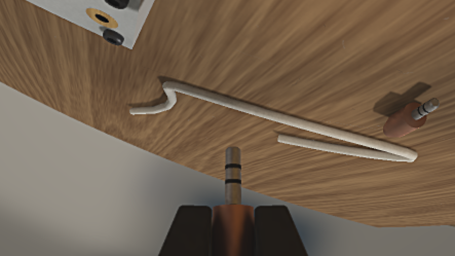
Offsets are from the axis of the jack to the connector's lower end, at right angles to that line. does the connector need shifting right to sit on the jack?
no

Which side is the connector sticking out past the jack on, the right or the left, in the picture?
right

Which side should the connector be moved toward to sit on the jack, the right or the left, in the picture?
left

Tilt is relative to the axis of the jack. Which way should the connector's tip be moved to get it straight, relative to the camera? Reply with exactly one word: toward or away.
toward

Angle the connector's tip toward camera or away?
toward

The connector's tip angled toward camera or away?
away

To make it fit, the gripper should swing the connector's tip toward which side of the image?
Right
